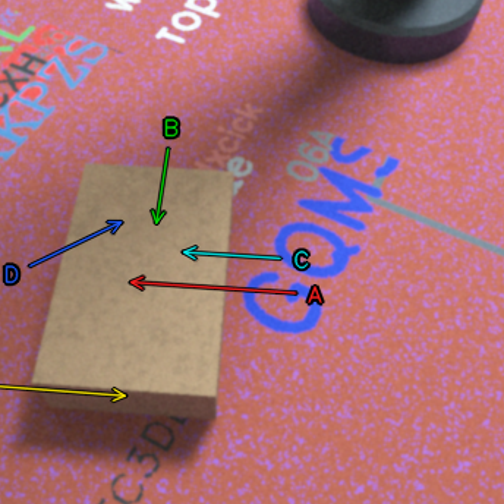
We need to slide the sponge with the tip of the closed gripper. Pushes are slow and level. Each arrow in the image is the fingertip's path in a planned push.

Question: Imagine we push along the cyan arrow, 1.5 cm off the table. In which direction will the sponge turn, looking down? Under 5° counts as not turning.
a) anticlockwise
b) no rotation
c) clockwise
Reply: a
